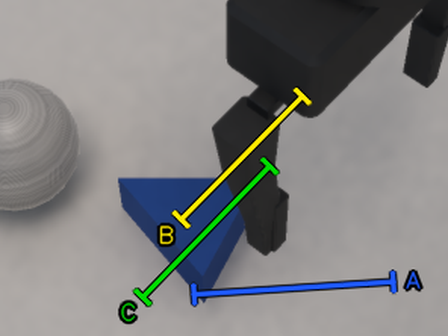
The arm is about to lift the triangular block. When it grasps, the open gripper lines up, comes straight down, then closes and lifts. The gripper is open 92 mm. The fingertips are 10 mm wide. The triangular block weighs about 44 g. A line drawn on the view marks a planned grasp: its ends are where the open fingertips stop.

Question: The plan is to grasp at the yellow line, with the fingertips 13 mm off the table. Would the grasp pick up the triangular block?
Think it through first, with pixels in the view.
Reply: Open fingertips: (181, 219) and (302, 96)
Way in: a finger hits the triangular block at (169, 198).
Answer: No.
